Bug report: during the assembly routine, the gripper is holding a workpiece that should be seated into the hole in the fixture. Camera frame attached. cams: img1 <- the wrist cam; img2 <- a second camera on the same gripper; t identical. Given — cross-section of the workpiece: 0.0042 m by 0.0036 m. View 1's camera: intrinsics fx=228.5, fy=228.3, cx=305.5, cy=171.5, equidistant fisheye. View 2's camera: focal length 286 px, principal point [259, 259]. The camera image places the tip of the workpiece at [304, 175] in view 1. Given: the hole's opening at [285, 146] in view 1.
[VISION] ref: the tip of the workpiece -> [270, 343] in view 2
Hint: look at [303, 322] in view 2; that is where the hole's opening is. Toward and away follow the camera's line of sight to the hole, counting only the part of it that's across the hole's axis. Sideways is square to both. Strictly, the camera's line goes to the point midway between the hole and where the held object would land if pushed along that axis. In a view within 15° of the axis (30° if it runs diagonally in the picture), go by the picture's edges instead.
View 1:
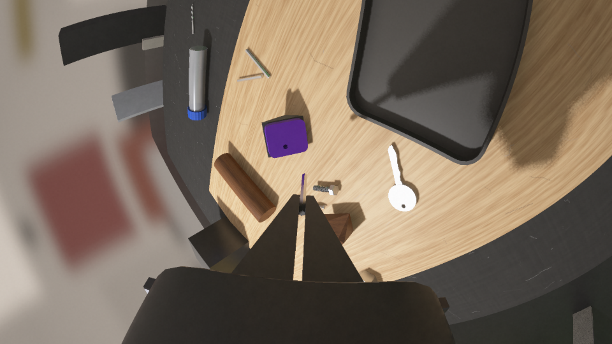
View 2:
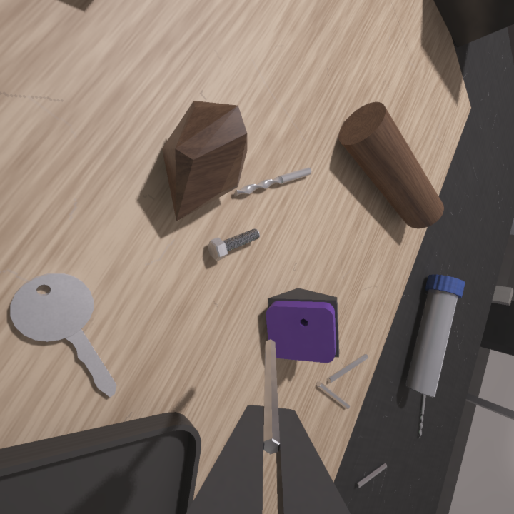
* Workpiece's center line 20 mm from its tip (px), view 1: [303, 188]
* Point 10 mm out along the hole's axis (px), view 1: [287, 149]
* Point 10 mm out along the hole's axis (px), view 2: [300, 331]
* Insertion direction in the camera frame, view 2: [0.32, -0.21, 0.92]
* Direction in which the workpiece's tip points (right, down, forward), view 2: [0.03, -0.18, 0.98]
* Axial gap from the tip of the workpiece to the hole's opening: 44.8 mm
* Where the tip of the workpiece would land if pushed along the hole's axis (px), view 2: [294, 303]
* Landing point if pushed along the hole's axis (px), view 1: [291, 156]
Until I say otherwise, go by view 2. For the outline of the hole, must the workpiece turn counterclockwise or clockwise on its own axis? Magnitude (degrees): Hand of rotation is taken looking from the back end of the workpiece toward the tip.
Unclear from this view: somewhere between 5° clockwise and 29° counterclockwise. I'd look again from closer, or from another side.
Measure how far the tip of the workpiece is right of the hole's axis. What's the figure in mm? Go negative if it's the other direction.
-9.0
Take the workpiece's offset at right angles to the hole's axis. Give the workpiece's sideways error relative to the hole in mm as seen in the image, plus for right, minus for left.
-9.0 mm
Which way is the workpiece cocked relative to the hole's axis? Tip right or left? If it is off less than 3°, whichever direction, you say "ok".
Left
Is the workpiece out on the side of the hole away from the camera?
No
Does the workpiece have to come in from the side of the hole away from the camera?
No
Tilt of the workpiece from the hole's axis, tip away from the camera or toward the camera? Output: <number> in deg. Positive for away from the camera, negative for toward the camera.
9
